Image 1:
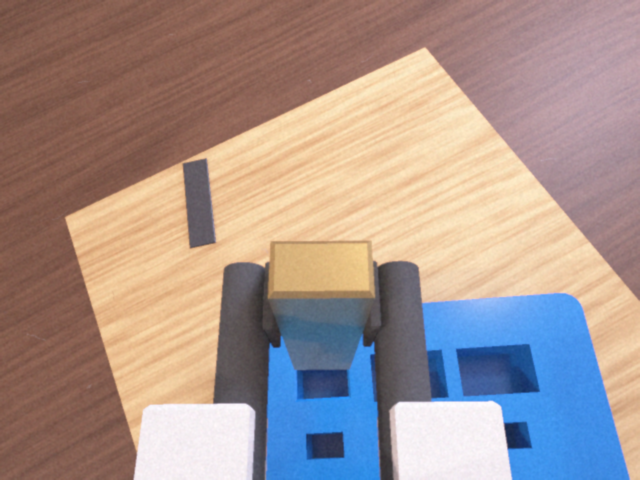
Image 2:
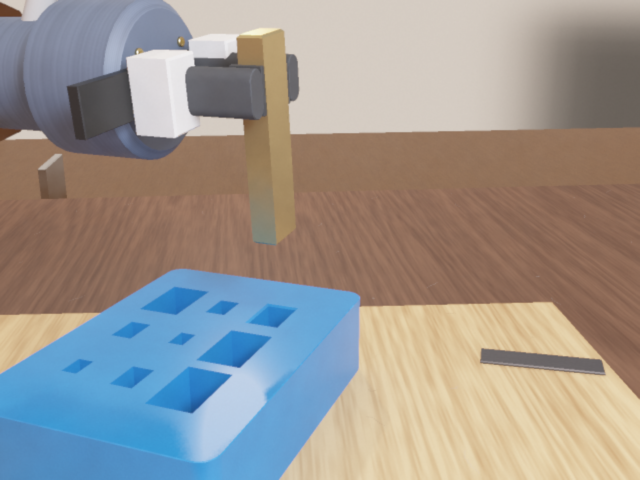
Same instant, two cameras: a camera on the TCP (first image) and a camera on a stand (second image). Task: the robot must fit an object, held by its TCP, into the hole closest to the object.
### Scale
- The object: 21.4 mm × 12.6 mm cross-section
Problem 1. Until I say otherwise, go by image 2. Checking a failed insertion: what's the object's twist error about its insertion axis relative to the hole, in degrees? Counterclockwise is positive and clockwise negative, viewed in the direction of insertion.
-2°
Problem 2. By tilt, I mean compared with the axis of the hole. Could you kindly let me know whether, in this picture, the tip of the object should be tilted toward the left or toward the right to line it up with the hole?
The tip should be tilted toward the left.
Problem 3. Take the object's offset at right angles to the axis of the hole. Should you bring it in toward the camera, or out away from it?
Out away from it
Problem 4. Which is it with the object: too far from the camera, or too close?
Too close to the camera, 6 mm.
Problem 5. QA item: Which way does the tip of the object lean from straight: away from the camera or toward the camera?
The tip leans 5° away from the camera.
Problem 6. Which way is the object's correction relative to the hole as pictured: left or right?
Left
